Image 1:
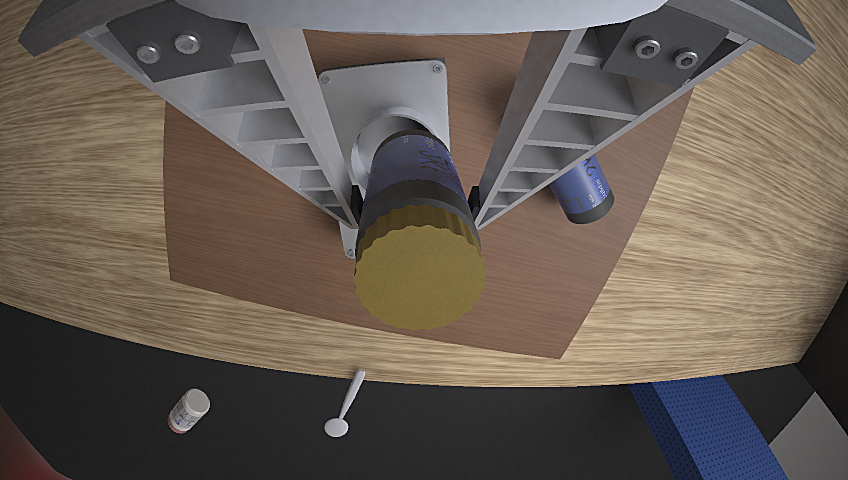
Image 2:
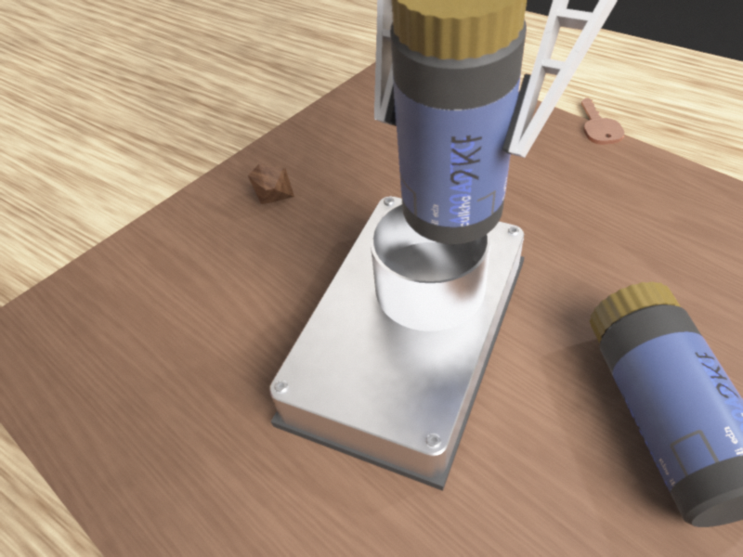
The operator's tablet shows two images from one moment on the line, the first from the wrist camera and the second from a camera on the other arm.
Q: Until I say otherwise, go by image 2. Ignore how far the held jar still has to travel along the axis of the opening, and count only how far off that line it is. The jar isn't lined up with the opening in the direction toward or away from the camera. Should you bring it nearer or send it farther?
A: Farther
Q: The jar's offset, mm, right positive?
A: 8.8 mm
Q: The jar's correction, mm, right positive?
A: -8.8 mm
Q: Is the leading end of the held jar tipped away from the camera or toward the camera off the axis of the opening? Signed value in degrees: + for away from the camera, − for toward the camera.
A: 4
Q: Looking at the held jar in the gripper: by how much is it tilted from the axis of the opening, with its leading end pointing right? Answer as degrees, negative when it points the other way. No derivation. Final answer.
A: 1
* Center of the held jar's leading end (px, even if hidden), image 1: (412, 166)
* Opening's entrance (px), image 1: (395, 160)
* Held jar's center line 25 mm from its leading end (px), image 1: (413, 186)
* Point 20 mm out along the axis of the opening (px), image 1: (394, 170)
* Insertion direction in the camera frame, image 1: [-0.04, -0.50, 0.87]
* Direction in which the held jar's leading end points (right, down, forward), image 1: [-0.06, -0.56, 0.83]
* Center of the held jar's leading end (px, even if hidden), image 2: (452, 208)
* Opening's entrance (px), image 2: (429, 237)
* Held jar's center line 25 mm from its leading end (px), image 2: (453, 162)
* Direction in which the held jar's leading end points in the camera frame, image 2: [0.08, 0.58, 0.81]
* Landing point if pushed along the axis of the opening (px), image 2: (450, 241)
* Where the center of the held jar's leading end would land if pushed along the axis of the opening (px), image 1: (412, 157)
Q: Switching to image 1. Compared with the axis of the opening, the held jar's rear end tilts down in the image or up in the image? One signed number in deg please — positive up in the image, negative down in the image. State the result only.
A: -4
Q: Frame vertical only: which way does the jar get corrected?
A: Toward the bottom
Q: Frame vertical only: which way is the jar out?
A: Toward the top
